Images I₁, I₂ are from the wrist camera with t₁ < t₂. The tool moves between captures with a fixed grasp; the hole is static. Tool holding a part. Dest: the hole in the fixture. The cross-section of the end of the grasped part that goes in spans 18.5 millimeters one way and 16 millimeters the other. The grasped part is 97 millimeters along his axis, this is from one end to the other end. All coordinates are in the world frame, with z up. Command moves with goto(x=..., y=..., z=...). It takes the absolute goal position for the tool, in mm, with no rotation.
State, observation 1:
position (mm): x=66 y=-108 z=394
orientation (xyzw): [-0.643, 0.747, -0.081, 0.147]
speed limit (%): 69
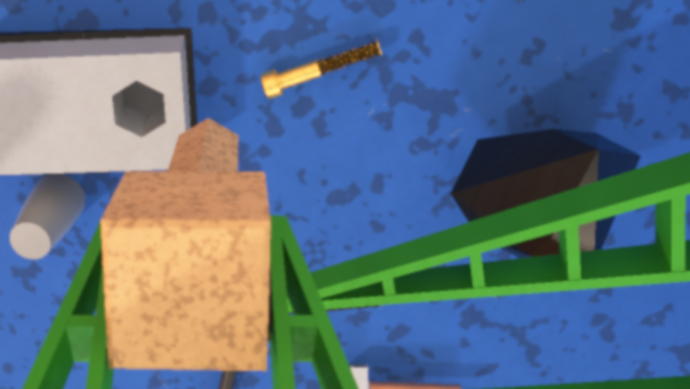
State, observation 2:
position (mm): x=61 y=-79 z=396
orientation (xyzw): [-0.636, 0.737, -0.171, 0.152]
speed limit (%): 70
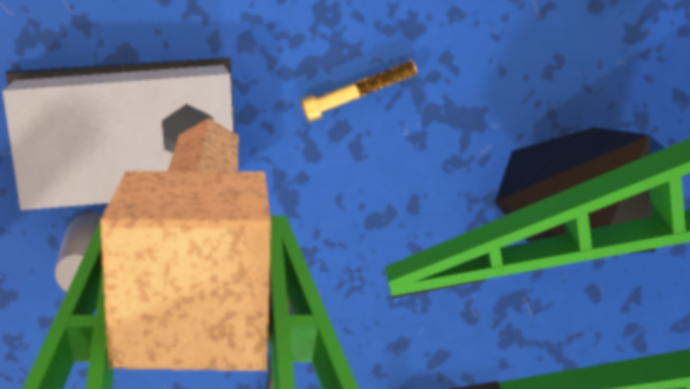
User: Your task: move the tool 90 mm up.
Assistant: goto(x=61, y=-79, z=486)
